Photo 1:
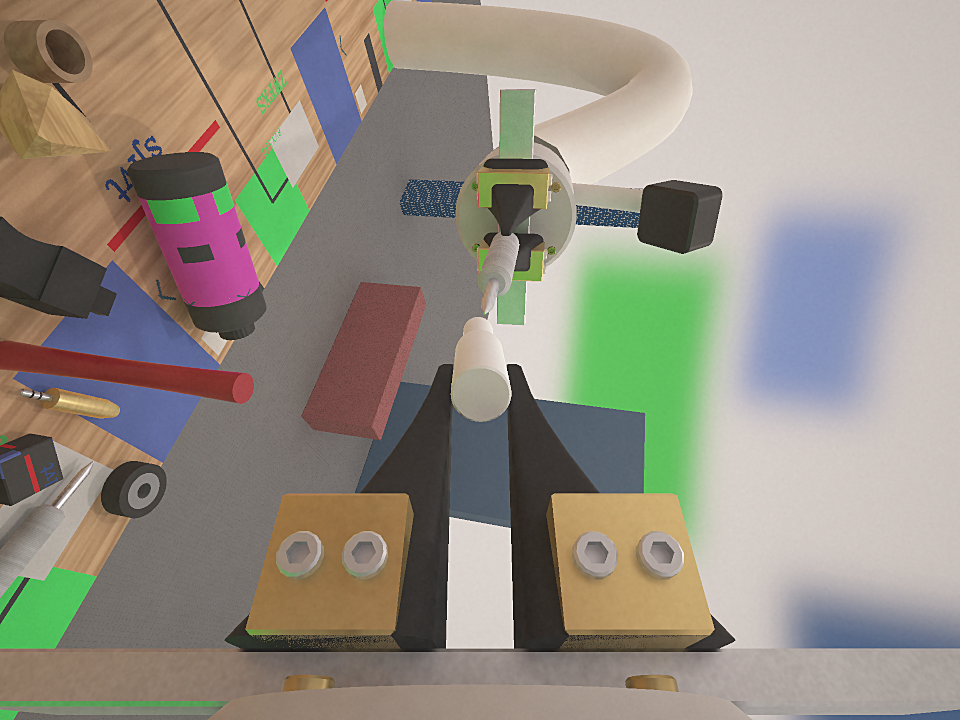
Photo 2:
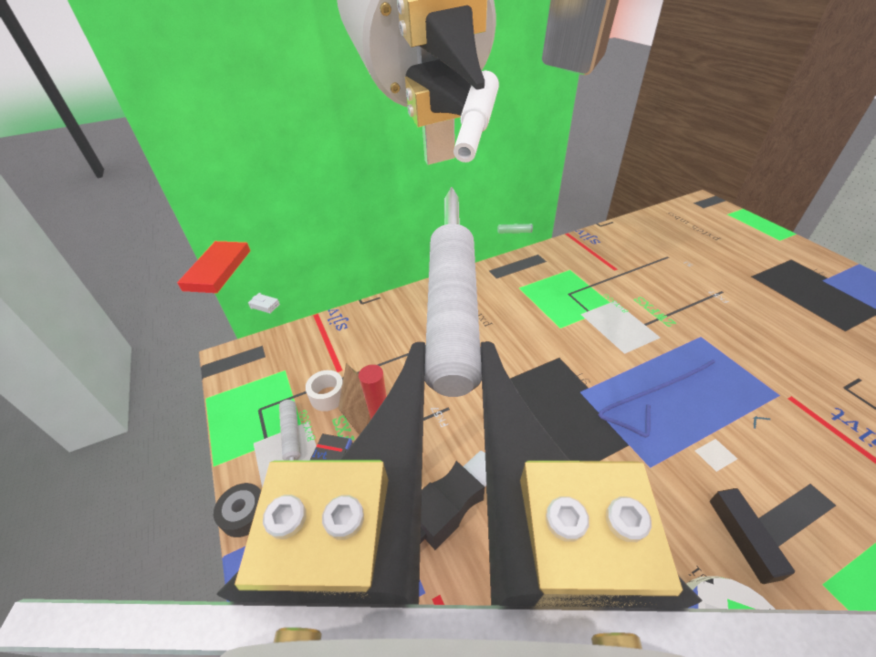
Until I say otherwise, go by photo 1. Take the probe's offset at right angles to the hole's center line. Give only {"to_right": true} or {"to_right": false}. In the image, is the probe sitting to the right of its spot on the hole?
{"to_right": true}

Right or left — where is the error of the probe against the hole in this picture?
Right

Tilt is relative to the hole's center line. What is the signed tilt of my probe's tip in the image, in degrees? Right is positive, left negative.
-8.6°

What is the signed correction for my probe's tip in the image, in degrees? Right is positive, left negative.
8.6°

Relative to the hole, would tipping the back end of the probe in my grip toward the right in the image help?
No

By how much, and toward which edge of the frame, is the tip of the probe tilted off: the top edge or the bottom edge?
12.3° toward the bottom edge

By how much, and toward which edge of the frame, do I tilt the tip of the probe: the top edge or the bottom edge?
12.3° toward the top edge

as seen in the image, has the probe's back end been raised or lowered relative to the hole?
it's been raised.
